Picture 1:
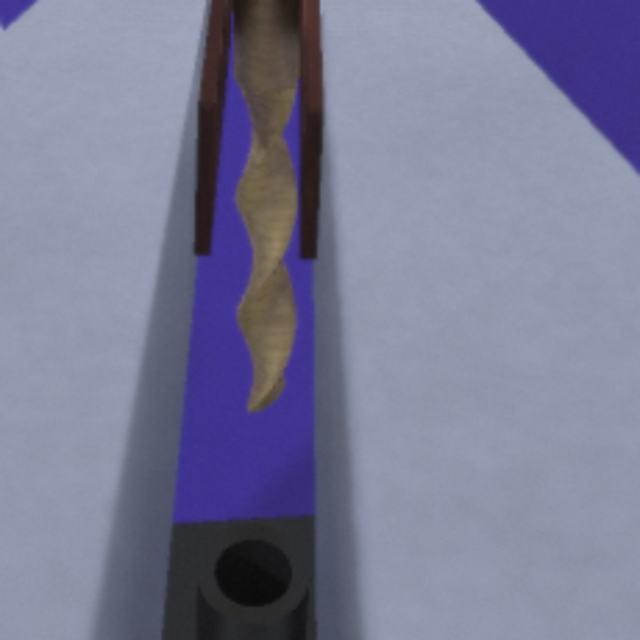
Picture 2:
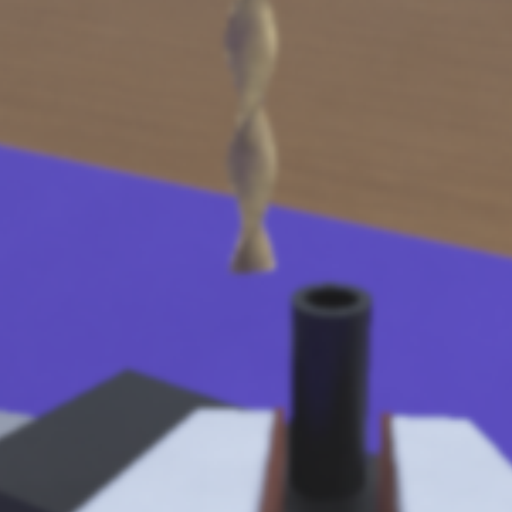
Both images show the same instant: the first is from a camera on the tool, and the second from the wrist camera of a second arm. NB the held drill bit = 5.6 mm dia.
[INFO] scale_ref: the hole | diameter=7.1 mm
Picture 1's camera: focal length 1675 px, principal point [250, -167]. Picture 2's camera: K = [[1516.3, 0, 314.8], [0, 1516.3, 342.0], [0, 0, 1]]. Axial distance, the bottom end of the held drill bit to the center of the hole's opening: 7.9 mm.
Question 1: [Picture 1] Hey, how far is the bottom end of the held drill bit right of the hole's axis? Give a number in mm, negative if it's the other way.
0.5
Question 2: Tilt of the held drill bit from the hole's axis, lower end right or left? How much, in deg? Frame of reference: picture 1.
right, 2°
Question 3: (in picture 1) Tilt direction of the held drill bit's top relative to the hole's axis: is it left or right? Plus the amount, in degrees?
left, 2°
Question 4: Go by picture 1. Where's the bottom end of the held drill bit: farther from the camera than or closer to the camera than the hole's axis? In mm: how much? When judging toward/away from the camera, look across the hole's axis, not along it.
farther, 13.8 mm
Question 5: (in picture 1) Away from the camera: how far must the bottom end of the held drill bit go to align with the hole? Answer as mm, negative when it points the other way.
-13.8
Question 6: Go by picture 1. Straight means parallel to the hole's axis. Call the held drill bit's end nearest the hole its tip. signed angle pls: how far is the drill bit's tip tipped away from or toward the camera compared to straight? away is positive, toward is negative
-2°
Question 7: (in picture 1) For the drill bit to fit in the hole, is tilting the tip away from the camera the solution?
Yes
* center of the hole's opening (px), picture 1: [253, 572]
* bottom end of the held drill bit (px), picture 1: [266, 393]
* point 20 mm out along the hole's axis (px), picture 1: [259, 418]
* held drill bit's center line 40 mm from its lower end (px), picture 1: [266, 44]
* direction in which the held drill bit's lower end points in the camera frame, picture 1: [0.00, 0.89, 0.45]
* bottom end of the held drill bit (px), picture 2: [251, 268]
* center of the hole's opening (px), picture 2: [331, 298]
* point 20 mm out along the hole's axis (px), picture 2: [335, 143]
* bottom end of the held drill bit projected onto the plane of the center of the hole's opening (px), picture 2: [251, 330]
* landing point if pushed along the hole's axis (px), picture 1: [263, 450]
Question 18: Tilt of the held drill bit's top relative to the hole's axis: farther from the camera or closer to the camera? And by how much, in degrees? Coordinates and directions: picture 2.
closer, 3°
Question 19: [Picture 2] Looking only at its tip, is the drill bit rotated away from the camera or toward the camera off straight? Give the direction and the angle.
Away from the camera, 3°
